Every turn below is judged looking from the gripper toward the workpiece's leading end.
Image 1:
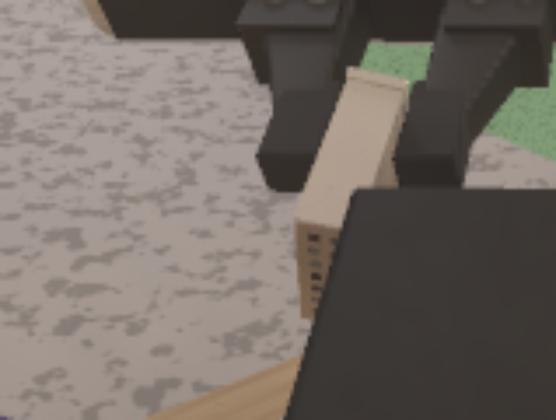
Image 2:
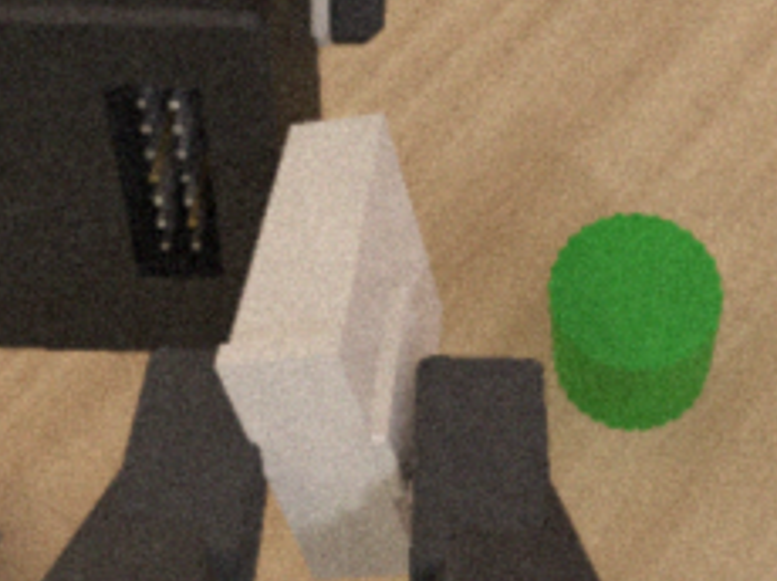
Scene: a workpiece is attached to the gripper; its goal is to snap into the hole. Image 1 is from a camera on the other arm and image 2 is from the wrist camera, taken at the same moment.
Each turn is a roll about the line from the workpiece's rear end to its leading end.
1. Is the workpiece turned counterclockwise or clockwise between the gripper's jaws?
counterclockwise
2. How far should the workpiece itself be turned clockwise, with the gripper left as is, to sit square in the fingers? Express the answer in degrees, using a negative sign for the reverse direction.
14
